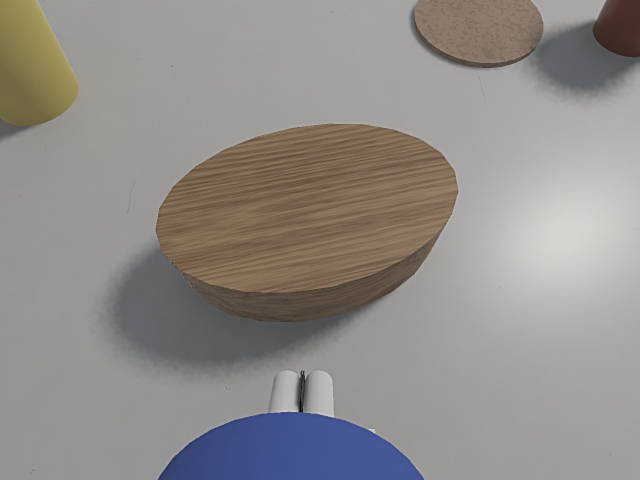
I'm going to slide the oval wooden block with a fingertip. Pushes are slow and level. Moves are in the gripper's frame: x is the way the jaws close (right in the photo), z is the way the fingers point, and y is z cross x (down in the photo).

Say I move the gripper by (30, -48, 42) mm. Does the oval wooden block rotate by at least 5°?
Yes

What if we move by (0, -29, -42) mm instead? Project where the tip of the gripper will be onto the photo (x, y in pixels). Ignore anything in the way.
(294, 392)

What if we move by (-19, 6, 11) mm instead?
(256, 384)

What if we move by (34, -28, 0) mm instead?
(397, 322)

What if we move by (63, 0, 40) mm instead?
(442, 337)

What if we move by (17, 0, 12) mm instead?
(346, 371)
